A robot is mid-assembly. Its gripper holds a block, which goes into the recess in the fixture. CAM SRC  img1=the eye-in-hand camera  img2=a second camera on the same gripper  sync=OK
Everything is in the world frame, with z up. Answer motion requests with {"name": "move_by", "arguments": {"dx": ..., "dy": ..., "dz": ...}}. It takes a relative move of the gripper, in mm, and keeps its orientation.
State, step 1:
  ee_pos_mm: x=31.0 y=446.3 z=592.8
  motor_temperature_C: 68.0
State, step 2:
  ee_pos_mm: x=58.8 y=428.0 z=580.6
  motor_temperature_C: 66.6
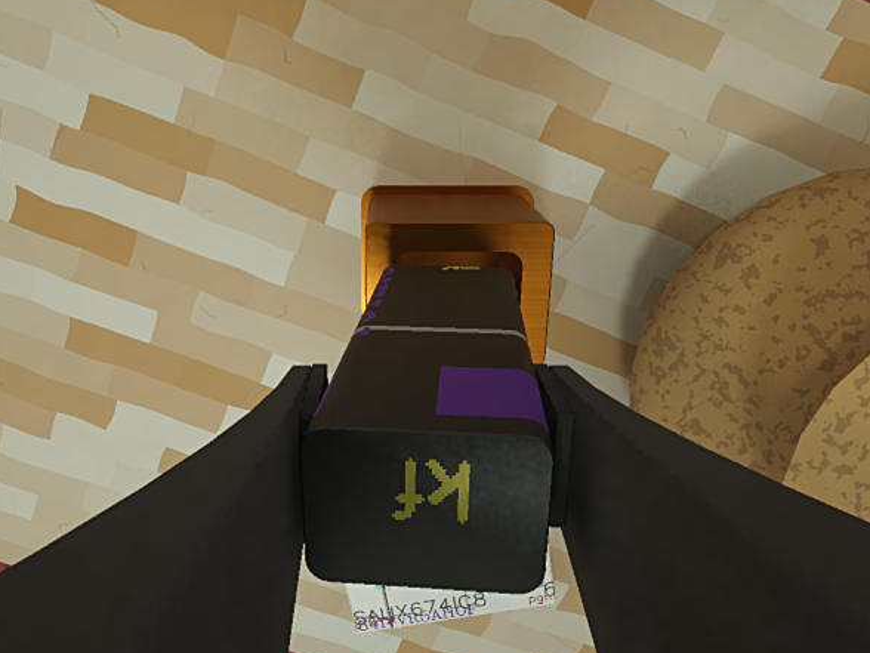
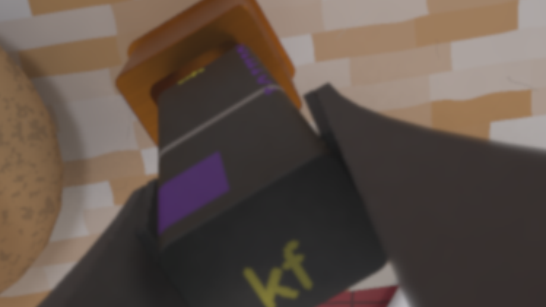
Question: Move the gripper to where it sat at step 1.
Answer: {"name": "move_by", "arguments": {"dx": -27.8, "dy": 18.3, "dz": 12.2}}

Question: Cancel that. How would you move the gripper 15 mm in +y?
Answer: {"name": "move_by", "arguments": {"dx": 0.0, "dy": 15.0, "dz": 0.0}}
